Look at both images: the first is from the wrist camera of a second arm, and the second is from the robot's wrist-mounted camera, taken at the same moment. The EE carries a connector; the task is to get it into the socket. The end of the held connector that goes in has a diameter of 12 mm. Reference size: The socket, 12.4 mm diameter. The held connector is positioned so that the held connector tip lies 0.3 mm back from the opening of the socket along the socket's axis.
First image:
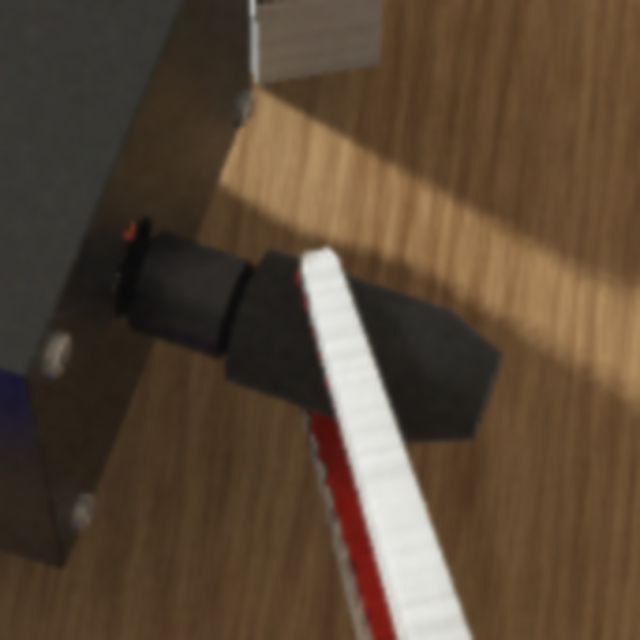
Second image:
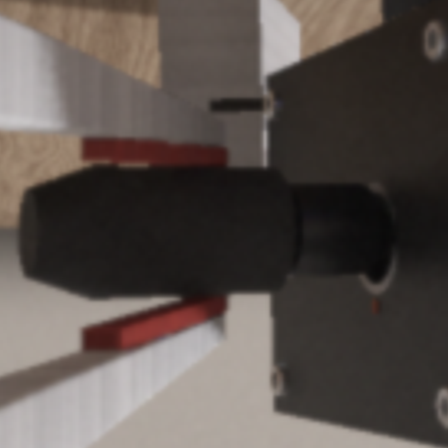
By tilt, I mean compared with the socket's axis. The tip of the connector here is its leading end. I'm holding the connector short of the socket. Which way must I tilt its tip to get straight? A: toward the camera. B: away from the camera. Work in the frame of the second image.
A

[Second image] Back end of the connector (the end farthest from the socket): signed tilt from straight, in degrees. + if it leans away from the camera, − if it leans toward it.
-2°

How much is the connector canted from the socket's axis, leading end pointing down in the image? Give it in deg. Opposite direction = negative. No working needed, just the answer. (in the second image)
0

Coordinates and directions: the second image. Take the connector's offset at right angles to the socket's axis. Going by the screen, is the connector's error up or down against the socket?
The error is up on the screen.

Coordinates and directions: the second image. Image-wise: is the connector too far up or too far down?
Too far up
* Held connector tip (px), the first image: [134, 275]
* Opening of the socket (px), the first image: [131, 267]
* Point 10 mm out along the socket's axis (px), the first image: [215, 293]
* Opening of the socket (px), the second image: [375, 238]
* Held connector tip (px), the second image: [373, 229]
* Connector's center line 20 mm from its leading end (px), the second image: [224, 230]
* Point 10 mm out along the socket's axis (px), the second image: [302, 240]
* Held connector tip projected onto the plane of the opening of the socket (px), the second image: [375, 229]
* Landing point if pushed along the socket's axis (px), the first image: [131, 275]
